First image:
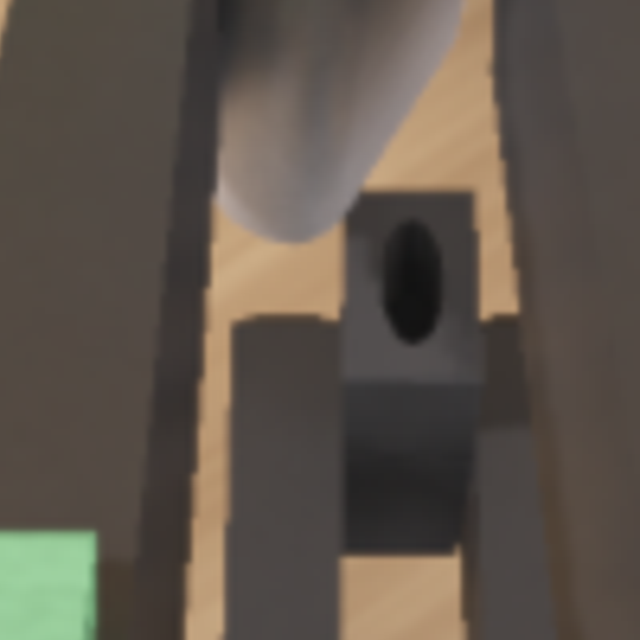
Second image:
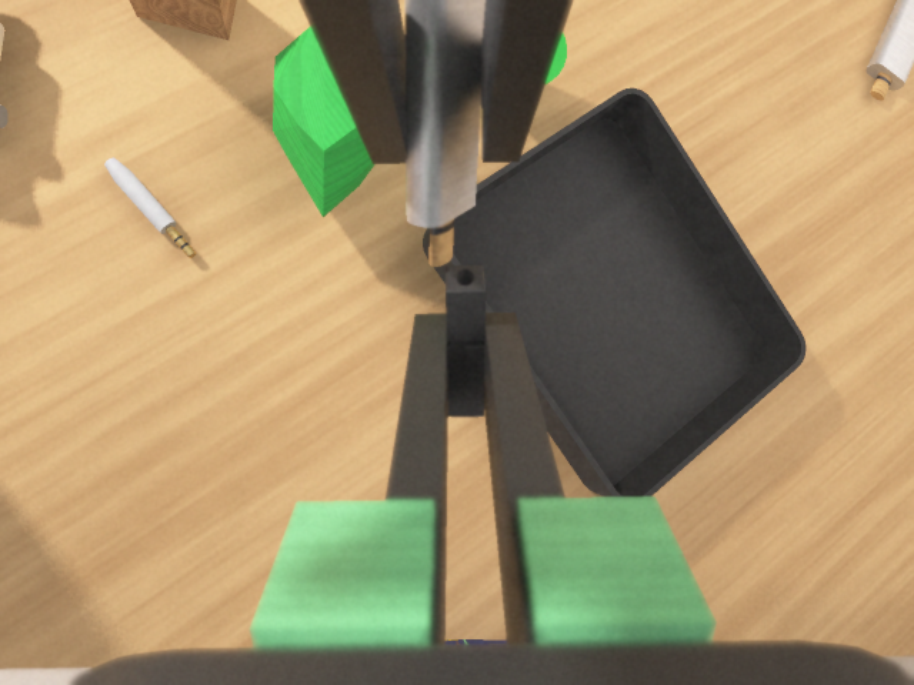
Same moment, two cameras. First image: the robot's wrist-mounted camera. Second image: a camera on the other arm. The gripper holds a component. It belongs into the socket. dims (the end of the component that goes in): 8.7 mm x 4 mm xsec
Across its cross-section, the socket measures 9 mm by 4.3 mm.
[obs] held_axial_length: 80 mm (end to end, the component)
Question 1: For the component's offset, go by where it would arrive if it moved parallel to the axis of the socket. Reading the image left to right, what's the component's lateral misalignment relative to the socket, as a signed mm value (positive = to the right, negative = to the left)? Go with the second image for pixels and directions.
-6 mm
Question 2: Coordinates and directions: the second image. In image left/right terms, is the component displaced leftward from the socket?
Yes
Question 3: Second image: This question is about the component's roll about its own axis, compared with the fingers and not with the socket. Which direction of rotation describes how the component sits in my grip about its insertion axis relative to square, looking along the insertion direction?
Clockwise
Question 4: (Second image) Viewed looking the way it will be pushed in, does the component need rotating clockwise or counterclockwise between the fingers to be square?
counterclockwise
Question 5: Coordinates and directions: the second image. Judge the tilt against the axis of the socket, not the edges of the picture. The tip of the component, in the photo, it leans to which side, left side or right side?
left
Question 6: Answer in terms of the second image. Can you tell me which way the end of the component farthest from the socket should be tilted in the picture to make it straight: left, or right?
Left
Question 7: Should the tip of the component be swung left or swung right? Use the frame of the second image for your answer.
It should be swung right.
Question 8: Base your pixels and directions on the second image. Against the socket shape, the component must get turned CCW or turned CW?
CCW
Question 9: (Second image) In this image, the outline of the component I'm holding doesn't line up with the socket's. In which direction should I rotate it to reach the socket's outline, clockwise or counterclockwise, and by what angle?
Counterclockwise, 30°.
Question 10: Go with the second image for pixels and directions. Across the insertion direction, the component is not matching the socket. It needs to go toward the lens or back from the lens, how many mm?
Toward the lens, 7 mm.
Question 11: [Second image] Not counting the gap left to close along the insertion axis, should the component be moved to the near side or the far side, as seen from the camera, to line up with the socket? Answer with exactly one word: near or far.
near
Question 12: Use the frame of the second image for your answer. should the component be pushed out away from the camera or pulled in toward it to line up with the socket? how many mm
pulled in toward the camera, 7 mm
